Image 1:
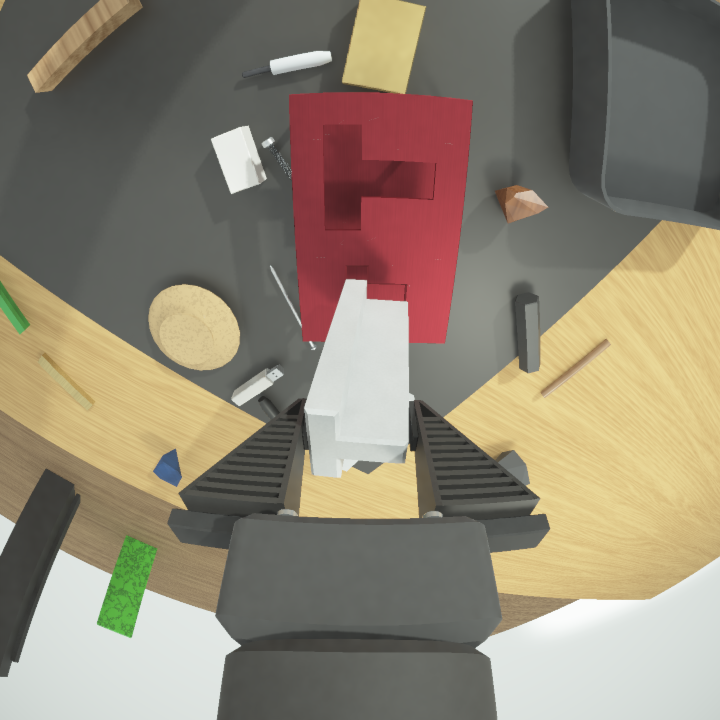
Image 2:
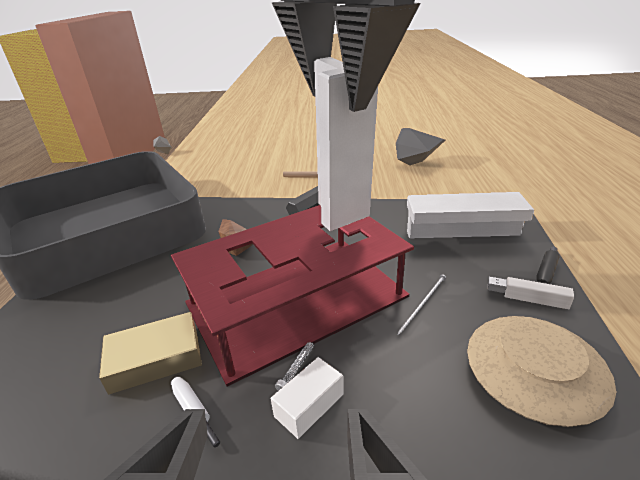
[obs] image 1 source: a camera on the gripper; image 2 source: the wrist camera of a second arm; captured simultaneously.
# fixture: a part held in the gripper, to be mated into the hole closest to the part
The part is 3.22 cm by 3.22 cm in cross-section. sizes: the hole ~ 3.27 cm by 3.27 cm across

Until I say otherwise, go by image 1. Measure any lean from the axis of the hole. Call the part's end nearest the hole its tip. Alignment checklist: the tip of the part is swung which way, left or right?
right

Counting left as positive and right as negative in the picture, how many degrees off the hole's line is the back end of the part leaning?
5°

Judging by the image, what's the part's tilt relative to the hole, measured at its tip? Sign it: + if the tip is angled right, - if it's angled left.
5°

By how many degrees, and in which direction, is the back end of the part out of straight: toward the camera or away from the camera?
2°, toward the camera

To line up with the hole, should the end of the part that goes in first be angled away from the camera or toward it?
toward
